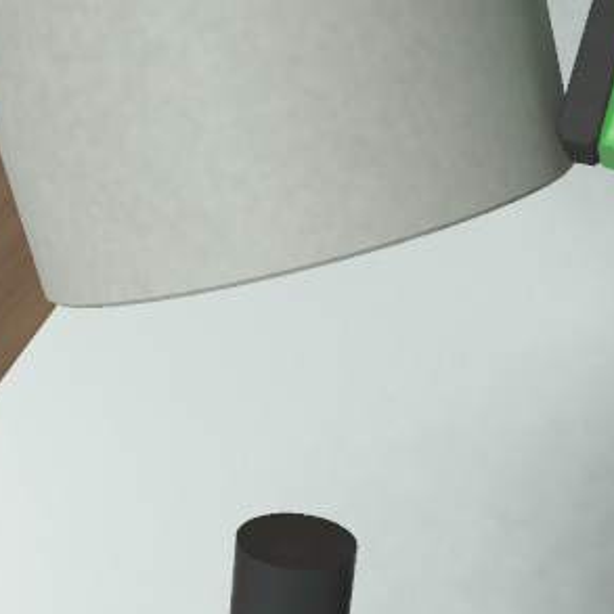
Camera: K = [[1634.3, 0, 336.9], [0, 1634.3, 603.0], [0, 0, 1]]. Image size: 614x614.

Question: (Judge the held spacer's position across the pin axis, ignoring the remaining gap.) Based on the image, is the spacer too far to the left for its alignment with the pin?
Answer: Yes
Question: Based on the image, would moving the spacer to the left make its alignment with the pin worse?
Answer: Yes
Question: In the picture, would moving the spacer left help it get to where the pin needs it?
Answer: No
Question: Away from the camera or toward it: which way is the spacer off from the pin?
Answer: toward
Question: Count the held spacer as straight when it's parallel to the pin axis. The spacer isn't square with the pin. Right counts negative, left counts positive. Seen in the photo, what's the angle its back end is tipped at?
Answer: 20°
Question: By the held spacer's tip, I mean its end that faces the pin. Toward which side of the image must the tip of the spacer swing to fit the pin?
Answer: Left
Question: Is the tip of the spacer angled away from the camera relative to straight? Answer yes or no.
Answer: no
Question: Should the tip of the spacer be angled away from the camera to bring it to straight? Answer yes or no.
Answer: yes
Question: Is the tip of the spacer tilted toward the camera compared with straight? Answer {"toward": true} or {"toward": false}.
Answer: {"toward": true}
